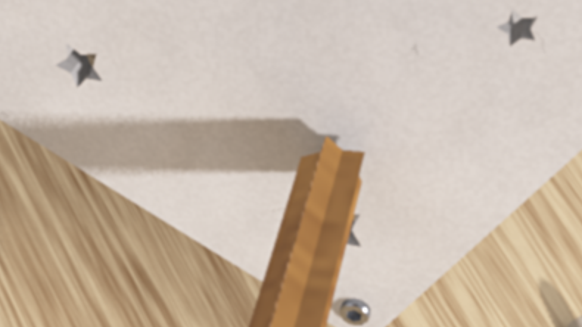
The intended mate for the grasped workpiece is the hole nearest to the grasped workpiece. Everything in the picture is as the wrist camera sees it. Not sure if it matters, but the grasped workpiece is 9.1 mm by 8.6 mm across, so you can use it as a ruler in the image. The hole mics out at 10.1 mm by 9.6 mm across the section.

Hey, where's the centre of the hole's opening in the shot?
[332, 228]

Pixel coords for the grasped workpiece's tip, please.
[335, 162]

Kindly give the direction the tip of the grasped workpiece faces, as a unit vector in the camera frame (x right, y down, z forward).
[0.22, -0.75, 0.63]

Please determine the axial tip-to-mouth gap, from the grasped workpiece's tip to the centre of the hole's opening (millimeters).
3

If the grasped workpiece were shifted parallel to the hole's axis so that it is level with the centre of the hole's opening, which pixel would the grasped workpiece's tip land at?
[340, 149]

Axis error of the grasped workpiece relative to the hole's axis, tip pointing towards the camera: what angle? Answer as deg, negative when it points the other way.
6

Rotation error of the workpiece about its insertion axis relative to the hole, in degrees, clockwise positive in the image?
+7

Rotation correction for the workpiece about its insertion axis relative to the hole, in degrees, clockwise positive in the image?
-7

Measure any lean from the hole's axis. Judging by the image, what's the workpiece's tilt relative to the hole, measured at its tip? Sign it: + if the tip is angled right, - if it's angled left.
-2°

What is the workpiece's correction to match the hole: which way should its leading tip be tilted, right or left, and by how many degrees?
Right, 2 degrees

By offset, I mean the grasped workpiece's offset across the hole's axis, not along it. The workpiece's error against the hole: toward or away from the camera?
Toward

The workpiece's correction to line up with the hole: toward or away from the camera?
Away
